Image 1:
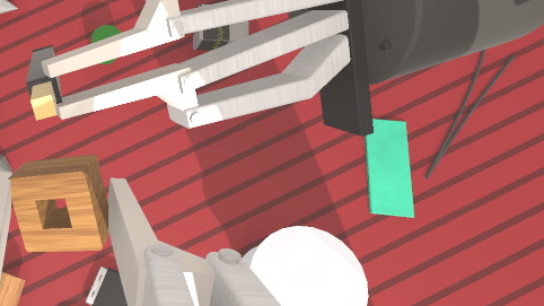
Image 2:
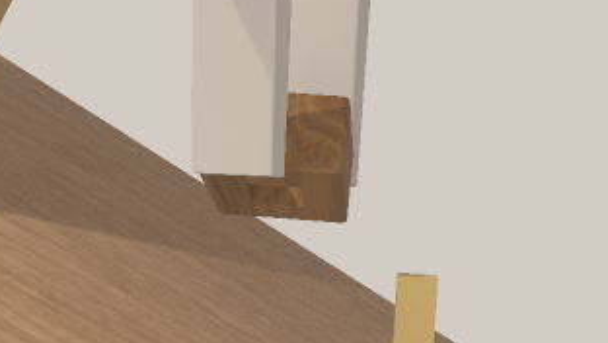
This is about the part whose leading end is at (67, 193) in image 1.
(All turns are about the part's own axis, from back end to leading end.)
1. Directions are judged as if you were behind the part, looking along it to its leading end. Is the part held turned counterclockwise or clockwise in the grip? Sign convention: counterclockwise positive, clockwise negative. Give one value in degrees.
17.9

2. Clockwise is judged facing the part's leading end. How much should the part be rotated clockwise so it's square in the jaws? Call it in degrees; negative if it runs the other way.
-17.9
